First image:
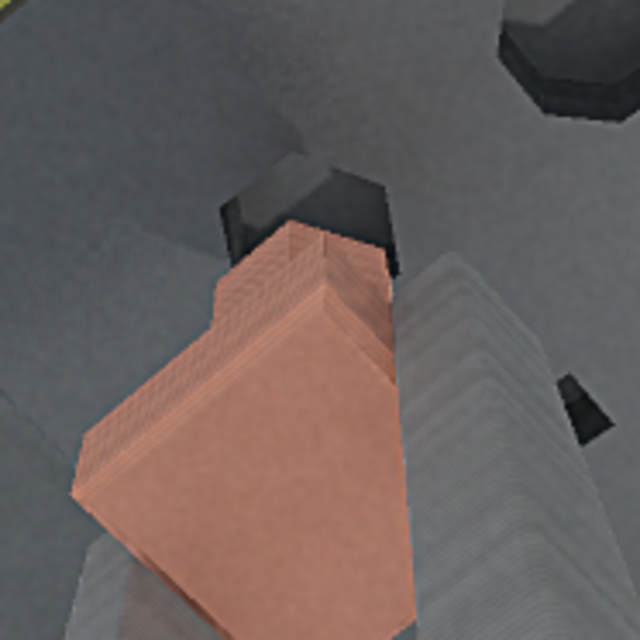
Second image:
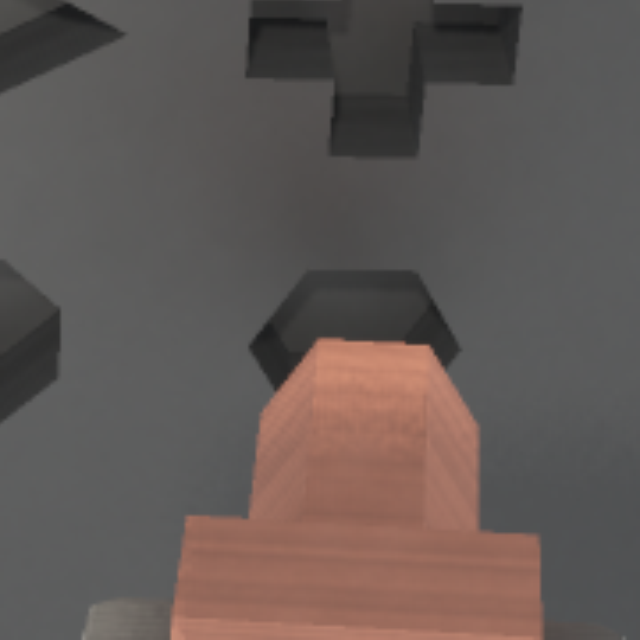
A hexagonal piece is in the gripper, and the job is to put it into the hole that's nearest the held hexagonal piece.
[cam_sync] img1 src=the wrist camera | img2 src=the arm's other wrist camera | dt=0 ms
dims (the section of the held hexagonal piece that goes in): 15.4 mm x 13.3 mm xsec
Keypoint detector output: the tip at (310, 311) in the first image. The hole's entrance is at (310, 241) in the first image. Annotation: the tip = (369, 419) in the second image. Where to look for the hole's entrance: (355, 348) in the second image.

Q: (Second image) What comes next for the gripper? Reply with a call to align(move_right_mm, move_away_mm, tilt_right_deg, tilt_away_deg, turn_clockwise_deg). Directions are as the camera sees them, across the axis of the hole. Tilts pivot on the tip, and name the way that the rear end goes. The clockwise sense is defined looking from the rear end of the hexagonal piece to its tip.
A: align(-0.4, 1.5, 7, 1, 2)

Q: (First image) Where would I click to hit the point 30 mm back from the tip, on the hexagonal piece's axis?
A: (310, 483)

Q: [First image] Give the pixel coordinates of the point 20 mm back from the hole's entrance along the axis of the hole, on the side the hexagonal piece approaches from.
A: (287, 353)

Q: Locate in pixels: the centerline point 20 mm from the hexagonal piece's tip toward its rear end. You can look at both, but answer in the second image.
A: (357, 615)

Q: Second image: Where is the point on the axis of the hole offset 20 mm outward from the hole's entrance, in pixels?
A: (377, 525)

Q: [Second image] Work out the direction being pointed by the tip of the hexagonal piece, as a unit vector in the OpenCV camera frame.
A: [0.02, -0.41, 0.91]

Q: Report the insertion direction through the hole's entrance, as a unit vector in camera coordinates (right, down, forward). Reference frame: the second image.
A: [-0.10, -0.41, 0.90]

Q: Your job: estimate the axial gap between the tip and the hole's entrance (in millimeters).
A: 10.5 mm

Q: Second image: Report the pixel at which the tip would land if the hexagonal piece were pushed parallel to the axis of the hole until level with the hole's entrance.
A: (358, 331)

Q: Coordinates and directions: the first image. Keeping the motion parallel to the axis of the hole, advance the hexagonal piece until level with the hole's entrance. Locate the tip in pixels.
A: (320, 255)
